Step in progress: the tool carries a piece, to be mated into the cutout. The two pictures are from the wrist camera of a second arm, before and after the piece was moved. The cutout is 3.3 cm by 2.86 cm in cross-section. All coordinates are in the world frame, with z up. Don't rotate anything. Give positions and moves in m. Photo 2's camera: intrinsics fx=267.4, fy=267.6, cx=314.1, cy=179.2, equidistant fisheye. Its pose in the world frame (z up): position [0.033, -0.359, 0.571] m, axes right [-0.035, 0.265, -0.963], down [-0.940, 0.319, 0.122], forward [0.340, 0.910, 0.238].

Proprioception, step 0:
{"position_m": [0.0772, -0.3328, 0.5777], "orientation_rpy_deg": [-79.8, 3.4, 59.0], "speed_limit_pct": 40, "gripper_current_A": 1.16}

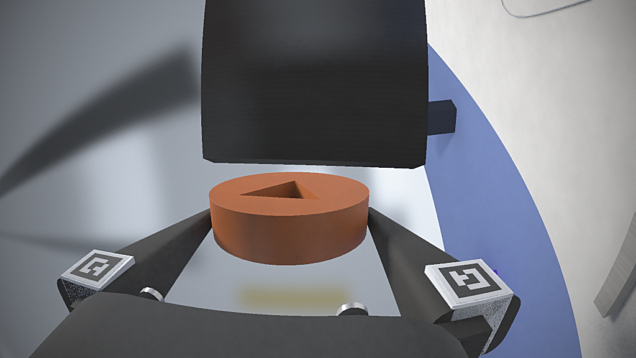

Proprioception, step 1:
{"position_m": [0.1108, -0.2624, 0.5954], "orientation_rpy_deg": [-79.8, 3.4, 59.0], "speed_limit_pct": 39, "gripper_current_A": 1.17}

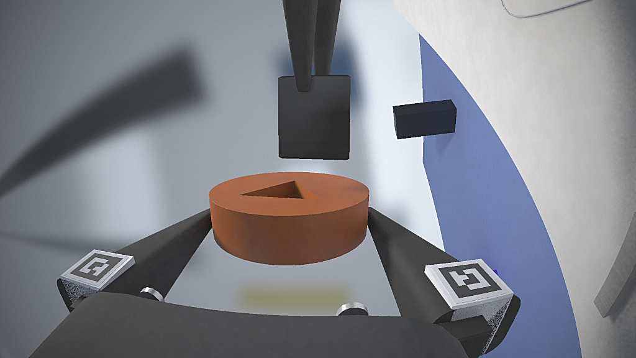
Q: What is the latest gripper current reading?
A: 1.17 A
